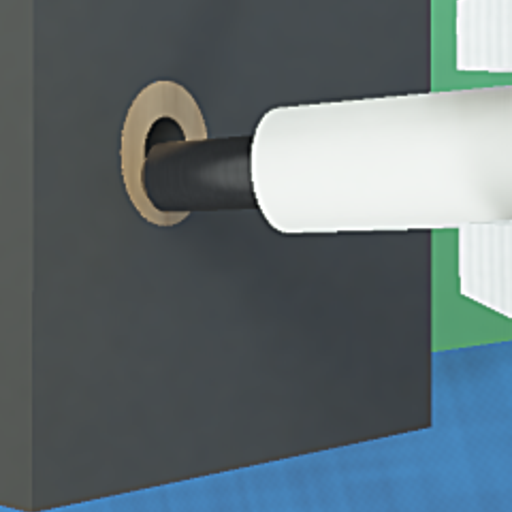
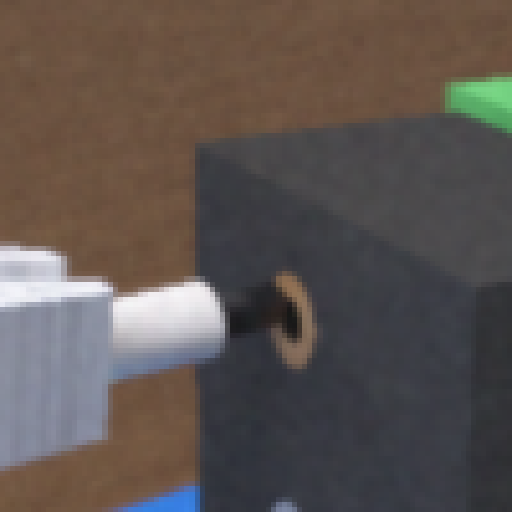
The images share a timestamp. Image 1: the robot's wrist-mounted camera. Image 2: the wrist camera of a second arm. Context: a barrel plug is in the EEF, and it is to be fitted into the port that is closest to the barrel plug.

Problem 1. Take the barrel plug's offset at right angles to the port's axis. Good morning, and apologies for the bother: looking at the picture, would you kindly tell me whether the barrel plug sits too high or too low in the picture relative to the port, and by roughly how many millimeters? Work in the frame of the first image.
Too low, by 2.0 mm

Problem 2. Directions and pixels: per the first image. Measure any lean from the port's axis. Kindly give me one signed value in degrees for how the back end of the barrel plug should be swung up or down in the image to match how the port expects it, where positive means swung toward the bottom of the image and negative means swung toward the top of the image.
+4°

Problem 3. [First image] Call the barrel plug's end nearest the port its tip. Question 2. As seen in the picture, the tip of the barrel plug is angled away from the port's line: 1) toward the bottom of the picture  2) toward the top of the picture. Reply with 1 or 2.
1

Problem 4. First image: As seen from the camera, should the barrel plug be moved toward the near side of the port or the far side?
far

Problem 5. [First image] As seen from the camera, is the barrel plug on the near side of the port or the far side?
near

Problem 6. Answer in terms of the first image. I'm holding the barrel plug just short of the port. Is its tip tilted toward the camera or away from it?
Toward the camera.

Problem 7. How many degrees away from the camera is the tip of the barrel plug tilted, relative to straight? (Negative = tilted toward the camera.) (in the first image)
-2°
